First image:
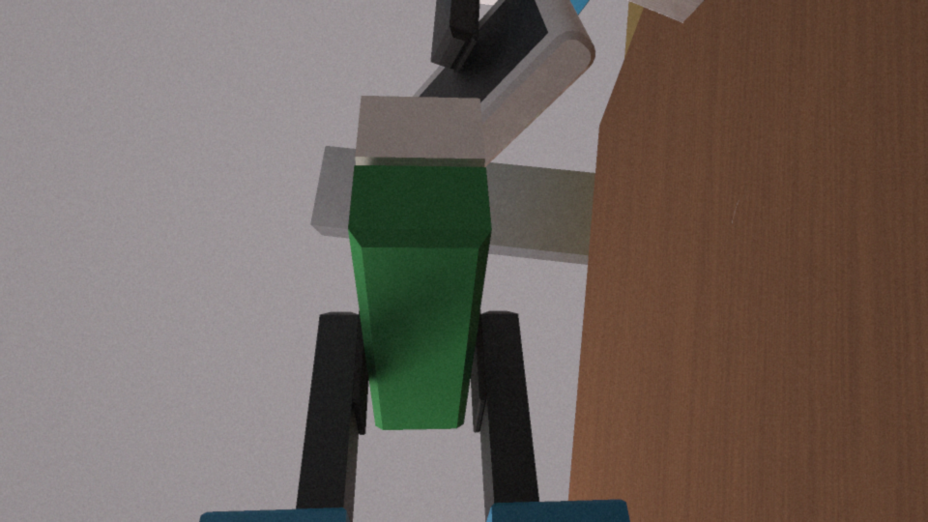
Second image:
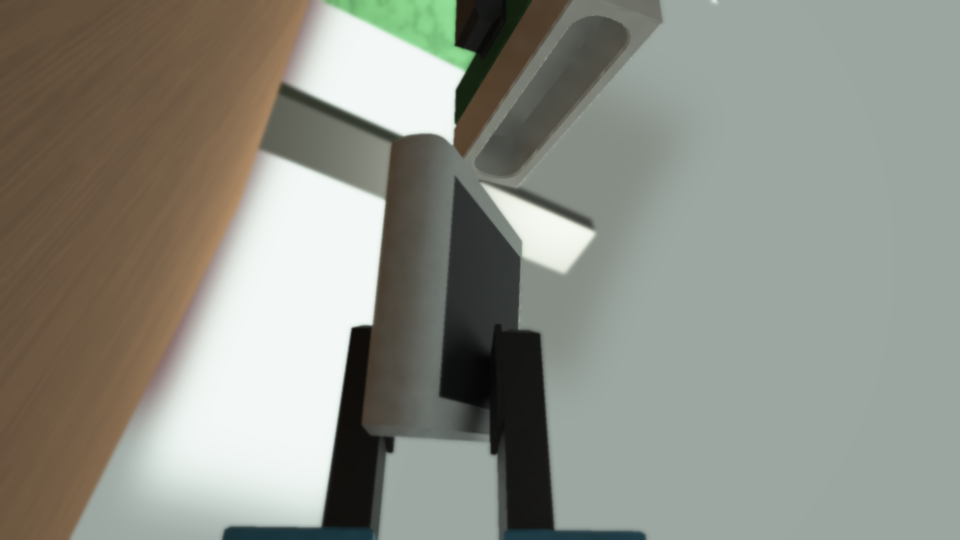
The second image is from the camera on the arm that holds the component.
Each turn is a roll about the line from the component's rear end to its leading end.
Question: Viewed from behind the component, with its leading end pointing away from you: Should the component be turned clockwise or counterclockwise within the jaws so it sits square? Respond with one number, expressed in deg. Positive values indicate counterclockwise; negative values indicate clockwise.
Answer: -20
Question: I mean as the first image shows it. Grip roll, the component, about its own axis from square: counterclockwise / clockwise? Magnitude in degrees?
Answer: 20° clockwise
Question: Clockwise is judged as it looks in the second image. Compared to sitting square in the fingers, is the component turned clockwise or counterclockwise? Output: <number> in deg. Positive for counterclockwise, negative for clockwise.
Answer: 20
